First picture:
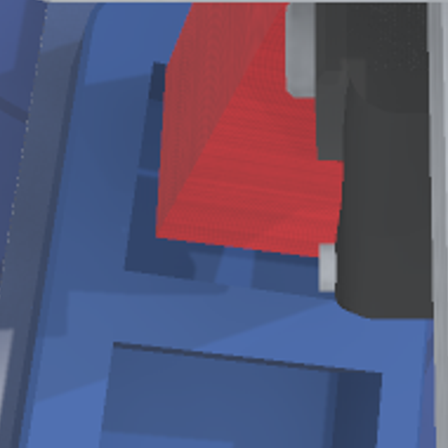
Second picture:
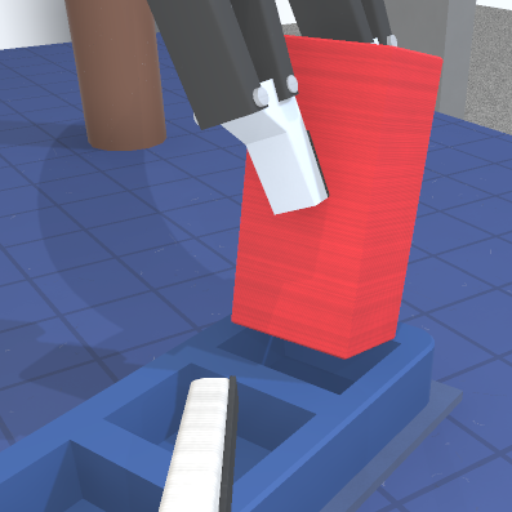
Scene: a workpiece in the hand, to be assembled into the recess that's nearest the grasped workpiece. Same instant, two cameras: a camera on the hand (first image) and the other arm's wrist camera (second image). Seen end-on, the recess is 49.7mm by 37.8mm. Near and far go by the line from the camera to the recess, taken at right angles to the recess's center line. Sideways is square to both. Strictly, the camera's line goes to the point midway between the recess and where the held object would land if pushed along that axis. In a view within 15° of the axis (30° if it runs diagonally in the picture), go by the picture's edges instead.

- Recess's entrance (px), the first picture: (273, 187)
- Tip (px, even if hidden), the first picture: (283, 170)
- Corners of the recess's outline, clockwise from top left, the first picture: (153, 61), (403, 116), (387, 307), (123, 270)
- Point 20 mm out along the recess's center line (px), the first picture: (311, 165)
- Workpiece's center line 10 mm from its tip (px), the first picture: (301, 144)
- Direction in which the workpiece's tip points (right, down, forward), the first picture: [-0.36, 0.39, 0.85]
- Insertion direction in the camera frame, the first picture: [-0.36, 0.16, 0.92]
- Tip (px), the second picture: (313, 331)
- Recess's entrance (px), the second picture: (309, 345)
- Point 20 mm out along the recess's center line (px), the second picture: (308, 291)
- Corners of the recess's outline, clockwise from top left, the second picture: (215, 347), (283, 304), (401, 343), (339, 395)
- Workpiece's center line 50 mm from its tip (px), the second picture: (333, 178)
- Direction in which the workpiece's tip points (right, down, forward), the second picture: [-0.12, 0.92, 0.37]
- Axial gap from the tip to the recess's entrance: 4.3 mm
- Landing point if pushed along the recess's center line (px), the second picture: (313, 342)
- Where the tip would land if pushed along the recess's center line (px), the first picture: (275, 175)
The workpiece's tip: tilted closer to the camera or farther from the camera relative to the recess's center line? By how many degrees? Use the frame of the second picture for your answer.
Closer, 12°
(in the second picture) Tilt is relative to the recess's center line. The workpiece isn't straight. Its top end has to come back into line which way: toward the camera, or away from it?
toward
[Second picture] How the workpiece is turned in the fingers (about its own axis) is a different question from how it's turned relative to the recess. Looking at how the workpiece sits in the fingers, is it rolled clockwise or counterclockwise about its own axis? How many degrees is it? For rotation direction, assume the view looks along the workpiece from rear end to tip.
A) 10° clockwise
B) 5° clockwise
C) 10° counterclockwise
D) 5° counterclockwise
B
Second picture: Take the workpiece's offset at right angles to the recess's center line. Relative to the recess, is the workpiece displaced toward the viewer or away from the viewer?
Away from the viewer
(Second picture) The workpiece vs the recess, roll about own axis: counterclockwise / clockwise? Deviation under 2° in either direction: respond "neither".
neither
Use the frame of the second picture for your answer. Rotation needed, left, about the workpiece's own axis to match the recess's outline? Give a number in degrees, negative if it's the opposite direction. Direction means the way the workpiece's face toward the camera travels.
2
